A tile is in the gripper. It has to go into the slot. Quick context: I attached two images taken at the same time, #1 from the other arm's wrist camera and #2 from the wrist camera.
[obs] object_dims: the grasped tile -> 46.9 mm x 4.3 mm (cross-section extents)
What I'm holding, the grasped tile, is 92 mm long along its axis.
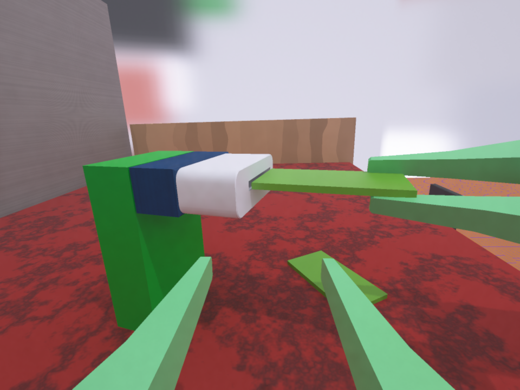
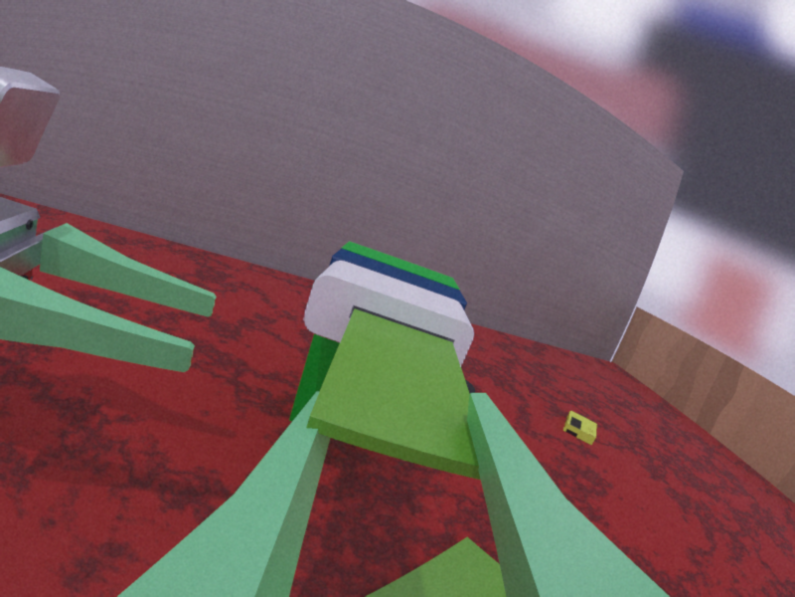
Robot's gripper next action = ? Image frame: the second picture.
It's lined up and straight, so guide it straight in.
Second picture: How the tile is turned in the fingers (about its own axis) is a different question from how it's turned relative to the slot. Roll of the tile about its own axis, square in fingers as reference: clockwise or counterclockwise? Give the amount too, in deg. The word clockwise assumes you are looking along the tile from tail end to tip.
Clockwise, 19°
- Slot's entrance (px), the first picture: [260, 177]
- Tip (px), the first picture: [262, 177]
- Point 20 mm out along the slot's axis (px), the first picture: [288, 178]
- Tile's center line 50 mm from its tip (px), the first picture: [335, 180]
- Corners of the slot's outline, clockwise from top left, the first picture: [248, 181], [270, 166], [270, 174], [248, 191]
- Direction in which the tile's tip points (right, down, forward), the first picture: [-0.95, -0.06, 0.30]
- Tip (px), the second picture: [402, 330]
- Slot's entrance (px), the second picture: [402, 329]
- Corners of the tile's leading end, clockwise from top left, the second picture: [354, 308], [452, 342], [449, 350], [351, 317]
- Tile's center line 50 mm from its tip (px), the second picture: [402, 378]
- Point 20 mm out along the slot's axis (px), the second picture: [402, 344]
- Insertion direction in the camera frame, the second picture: [0.03, -0.25, 0.97]
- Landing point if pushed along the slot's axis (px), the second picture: [402, 329]
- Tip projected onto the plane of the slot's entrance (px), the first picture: [260, 177]
